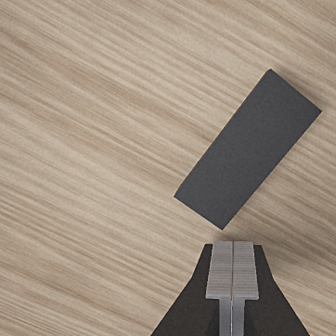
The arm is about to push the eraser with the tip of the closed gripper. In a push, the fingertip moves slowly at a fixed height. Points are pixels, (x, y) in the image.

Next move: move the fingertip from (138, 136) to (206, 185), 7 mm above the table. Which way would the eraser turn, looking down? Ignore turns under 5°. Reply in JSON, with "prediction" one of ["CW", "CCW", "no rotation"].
{"prediction": "CCW"}

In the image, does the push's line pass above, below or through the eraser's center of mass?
Below it

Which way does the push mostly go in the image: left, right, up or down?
right
